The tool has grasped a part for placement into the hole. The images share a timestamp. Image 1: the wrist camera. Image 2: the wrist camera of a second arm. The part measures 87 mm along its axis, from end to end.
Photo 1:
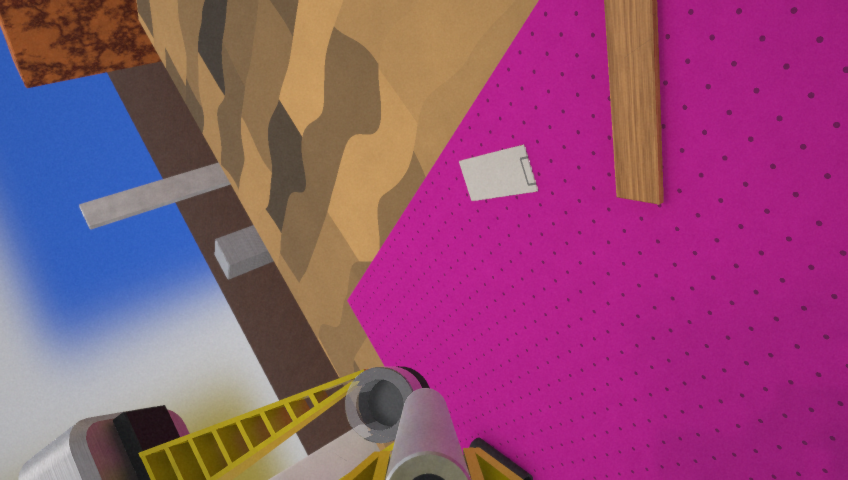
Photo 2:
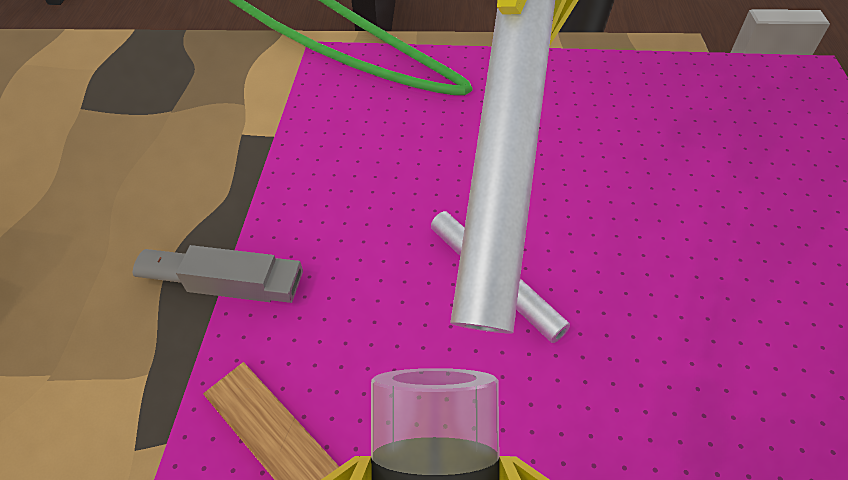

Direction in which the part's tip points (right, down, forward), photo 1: [0.00, 0.15, 0.99]
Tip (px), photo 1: [425, 410]
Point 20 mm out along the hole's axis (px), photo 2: [434, 260]
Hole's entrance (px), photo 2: [434, 377]
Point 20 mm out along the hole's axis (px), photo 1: [357, 410]
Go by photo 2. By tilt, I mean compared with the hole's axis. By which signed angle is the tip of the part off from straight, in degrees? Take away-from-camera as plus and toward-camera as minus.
-9°
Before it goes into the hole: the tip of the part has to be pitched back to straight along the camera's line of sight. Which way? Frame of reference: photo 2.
Away from the lens
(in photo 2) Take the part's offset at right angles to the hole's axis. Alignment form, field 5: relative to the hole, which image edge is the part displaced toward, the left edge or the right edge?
Right edge
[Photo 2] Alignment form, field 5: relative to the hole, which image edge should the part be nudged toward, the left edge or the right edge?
Left edge
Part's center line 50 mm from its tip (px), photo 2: [514, 91]
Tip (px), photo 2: [481, 328]
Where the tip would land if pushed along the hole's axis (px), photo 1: [430, 408]
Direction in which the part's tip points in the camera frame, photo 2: [-0.16, 0.96, -0.21]
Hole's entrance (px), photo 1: [379, 404]
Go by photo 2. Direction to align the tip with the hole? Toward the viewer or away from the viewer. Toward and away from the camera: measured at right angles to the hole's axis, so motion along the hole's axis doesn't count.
Toward
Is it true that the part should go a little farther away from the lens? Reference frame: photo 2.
No
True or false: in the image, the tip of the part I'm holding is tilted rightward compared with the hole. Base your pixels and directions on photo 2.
False
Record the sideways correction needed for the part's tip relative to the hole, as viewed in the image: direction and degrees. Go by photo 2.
Right, 9°
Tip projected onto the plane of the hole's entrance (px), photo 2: [482, 366]
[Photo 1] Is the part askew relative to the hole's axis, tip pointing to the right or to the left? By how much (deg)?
Left, 12°
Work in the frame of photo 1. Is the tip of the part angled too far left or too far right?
Too far left
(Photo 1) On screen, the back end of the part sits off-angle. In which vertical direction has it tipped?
Down
